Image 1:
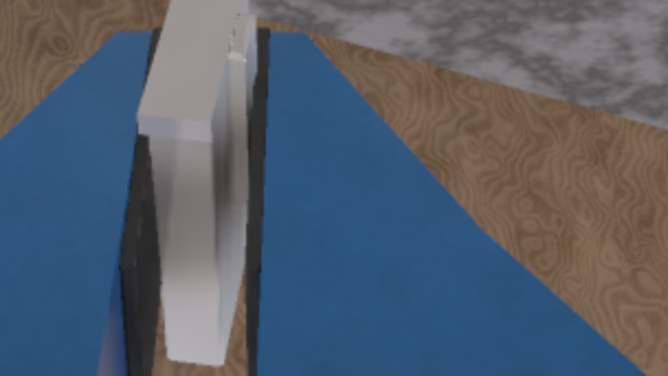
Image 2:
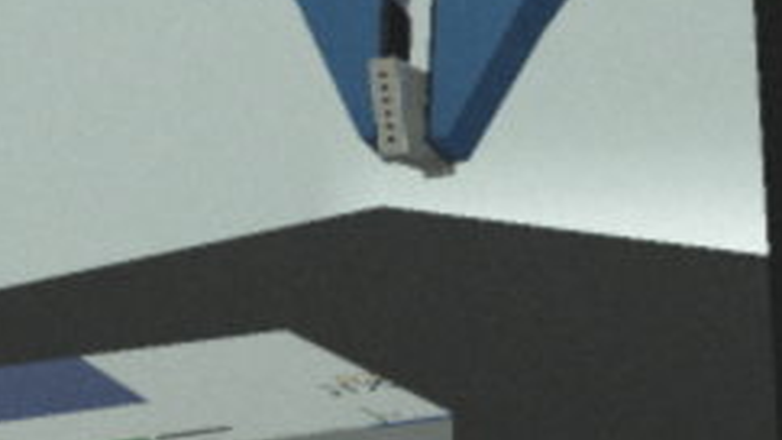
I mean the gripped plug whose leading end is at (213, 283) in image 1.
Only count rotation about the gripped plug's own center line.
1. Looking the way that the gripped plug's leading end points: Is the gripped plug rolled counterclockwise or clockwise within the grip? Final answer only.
Clockwise
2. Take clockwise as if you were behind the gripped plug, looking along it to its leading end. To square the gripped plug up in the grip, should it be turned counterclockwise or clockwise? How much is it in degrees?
Counterclockwise, 8°
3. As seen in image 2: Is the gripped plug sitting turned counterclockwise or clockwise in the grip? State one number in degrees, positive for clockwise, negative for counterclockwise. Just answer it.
-8
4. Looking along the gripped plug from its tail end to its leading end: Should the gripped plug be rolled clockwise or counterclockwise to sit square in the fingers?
Counterclockwise
